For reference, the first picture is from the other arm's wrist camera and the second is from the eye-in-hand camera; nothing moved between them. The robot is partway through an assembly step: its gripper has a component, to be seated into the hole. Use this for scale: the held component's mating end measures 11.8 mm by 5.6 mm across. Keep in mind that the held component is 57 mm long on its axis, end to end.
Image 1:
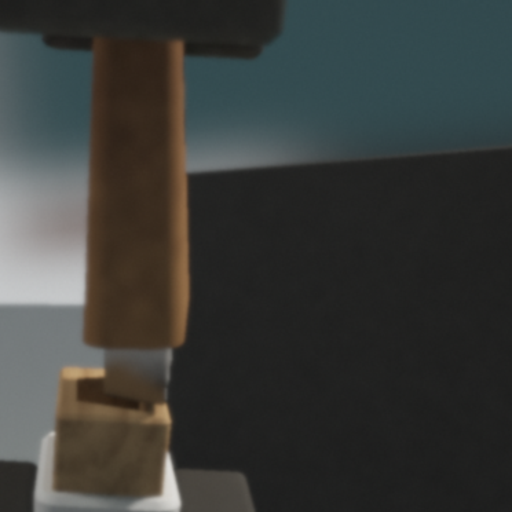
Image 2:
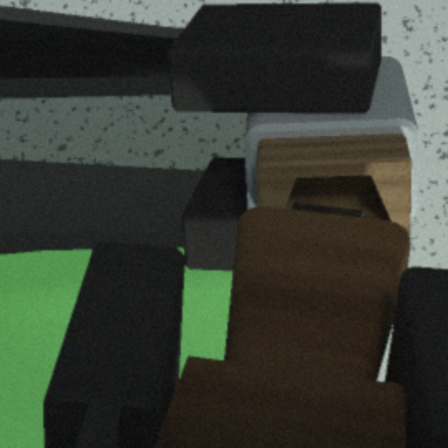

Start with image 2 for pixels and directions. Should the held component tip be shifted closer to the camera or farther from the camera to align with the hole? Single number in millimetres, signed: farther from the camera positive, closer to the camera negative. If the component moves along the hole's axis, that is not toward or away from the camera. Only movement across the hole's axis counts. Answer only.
-2.4

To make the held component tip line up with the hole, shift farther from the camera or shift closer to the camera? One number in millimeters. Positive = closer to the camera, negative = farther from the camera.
2.4

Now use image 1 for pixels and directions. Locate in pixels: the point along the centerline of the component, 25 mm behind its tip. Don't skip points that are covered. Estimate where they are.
(140, 93)

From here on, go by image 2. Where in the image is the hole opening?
(334, 203)

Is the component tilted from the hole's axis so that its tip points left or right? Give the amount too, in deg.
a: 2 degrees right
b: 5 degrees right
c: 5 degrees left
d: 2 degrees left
b

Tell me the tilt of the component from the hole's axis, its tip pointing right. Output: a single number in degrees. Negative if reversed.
5

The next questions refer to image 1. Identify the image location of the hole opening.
(111, 390)

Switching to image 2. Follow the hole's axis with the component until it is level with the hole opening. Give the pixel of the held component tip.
(325, 223)

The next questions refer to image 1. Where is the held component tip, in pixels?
(138, 382)

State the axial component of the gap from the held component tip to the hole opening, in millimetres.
1.2 mm

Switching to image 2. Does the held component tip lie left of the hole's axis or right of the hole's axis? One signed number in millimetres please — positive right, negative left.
-1.1

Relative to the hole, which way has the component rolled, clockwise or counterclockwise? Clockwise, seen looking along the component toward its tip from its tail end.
clockwise

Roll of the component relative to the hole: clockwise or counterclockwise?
clockwise

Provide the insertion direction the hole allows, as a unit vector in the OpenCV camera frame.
[0.07, -0.48, 0.87]

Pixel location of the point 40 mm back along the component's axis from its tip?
(290, 417)

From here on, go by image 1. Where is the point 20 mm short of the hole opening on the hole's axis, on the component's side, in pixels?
(126, 167)

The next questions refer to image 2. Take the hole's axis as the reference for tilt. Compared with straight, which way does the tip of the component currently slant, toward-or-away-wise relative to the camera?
Away from the camera

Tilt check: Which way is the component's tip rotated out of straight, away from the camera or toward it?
The tip is rotated 5° away from the camera.

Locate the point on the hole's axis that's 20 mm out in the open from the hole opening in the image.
(341, 292)

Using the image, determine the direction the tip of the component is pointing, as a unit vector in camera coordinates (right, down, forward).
[0.17, -0.41, 0.89]

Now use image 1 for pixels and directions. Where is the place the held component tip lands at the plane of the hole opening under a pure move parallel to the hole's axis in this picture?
(137, 394)

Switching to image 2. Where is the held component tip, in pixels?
(325, 228)

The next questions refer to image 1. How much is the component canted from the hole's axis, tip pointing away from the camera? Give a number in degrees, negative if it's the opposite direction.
6
